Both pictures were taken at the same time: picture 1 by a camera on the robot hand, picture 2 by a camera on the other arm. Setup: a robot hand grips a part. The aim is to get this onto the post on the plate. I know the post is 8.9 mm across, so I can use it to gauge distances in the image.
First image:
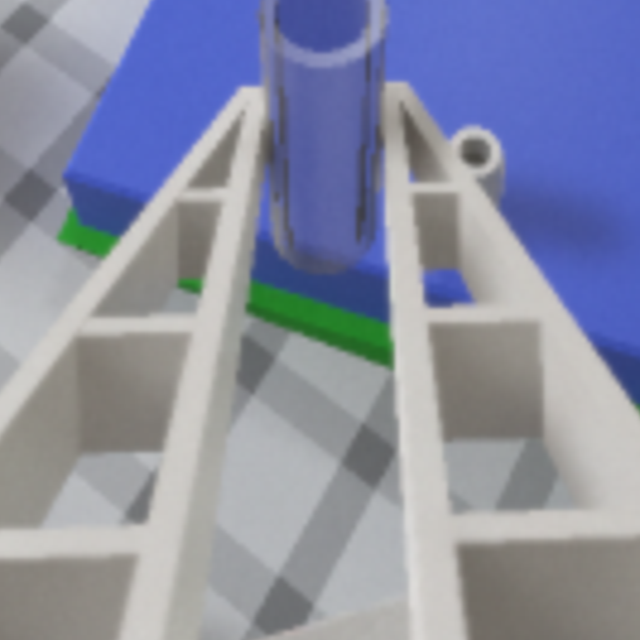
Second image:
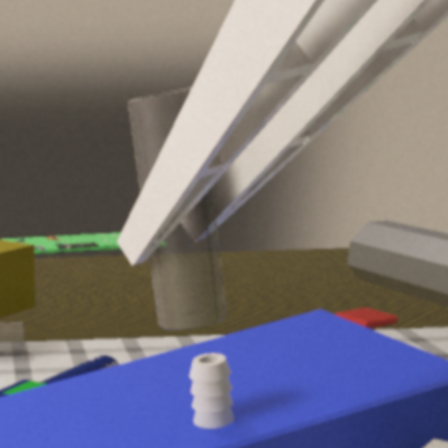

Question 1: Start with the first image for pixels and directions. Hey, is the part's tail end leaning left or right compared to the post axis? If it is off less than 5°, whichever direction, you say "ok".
ok
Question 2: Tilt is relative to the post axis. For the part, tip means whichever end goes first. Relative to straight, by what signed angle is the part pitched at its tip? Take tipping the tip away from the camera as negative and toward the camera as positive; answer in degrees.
+5°
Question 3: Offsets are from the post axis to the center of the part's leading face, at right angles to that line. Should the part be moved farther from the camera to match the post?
Yes
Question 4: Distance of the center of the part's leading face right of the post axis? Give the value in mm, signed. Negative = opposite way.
-18.5
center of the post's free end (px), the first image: (475, 151)
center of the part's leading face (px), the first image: (324, 222)
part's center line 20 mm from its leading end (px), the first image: (323, 126)
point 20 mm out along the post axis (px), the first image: (484, 76)
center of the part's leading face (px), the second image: (192, 320)
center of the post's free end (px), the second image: (209, 359)
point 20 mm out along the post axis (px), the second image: (202, 270)
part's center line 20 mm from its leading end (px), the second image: (178, 211)
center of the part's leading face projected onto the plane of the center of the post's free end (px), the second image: (200, 409)
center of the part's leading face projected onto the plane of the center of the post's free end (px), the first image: (328, 285)
